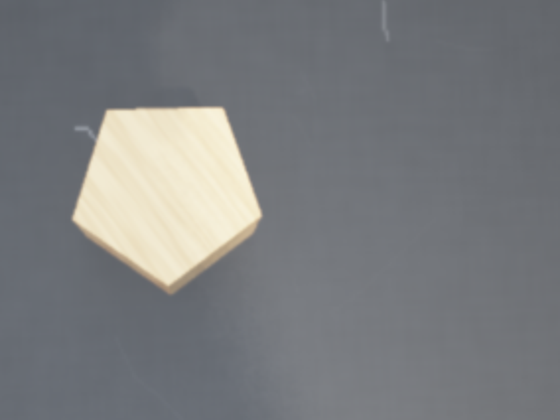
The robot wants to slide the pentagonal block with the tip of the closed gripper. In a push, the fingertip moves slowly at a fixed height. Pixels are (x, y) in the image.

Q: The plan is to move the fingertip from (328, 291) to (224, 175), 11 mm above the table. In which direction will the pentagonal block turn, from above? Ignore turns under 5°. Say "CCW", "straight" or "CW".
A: CCW
